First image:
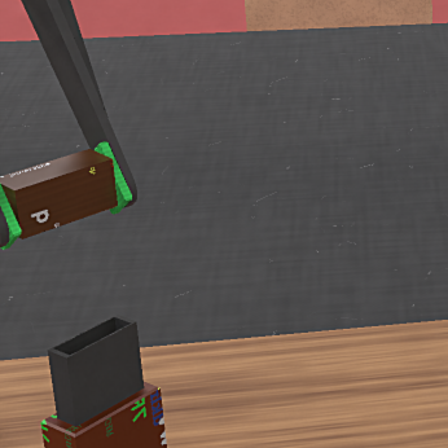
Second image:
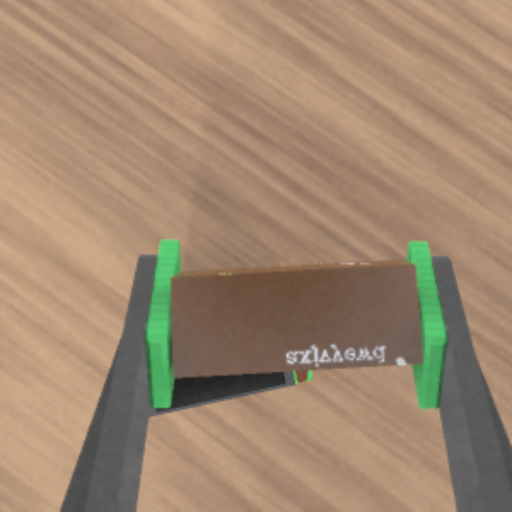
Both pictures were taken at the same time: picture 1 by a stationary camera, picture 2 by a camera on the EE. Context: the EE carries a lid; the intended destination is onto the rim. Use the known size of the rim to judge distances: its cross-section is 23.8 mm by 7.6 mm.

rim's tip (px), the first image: (92, 335)
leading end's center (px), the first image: (59, 217)
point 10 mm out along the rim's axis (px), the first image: (88, 302)
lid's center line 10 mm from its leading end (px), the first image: (54, 179)
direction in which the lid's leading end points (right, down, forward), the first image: [0.00, 0.93, 0.36]
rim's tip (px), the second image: (217, 376)
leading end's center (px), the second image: (293, 309)
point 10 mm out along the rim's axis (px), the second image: (213, 386)
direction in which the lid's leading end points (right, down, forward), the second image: [-0.01, 0.20, 0.98]
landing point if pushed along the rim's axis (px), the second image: (287, 286)
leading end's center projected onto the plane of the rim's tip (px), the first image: (80, 368)
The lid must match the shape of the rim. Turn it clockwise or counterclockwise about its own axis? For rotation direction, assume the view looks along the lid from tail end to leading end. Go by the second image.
counterclockwise
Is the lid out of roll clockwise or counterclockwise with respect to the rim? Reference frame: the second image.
clockwise
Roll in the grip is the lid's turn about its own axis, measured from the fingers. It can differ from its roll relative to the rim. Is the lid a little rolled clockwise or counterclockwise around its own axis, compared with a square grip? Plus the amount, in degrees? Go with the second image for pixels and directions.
3° counterclockwise
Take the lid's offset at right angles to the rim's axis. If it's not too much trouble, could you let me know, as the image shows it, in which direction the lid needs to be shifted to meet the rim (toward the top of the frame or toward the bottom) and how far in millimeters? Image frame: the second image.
Toward the bottom of the frame, 14 mm
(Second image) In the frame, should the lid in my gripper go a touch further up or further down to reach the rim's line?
down
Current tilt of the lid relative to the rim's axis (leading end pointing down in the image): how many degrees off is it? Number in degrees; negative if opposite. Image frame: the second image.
0
